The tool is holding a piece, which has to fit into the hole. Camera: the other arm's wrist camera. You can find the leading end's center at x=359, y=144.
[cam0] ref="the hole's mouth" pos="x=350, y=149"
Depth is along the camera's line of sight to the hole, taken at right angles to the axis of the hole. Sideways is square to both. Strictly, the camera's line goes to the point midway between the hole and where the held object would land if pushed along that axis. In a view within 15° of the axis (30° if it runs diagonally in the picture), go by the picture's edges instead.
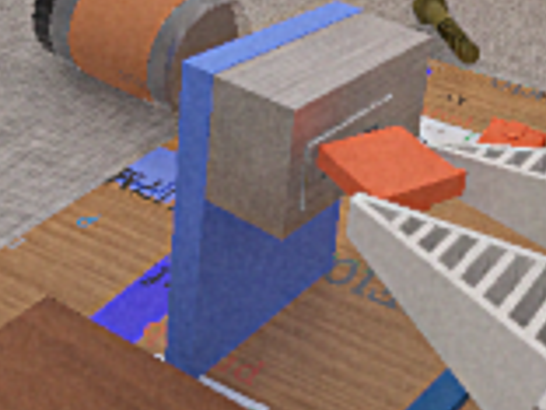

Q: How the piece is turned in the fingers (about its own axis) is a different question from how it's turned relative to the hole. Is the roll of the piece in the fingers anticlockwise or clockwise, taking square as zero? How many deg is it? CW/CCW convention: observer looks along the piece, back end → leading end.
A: 0 deg

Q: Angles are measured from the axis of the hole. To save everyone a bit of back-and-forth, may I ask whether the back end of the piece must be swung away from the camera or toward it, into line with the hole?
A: Away

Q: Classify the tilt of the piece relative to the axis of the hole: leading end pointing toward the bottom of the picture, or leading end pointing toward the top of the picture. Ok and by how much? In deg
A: 11 deg up

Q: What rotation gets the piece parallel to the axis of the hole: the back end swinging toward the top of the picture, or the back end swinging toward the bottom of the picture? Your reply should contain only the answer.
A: up

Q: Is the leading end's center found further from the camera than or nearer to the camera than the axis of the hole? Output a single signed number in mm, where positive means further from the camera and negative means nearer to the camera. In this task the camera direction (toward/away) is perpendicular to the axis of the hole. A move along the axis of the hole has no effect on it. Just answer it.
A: -7.4

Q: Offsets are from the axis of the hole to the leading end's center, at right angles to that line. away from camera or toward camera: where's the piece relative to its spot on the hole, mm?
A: toward camera, 7.4 mm
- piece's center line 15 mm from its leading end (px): x=394, y=174
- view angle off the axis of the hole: 62 deg
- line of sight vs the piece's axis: 45 deg
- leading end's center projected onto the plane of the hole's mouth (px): x=341, y=136
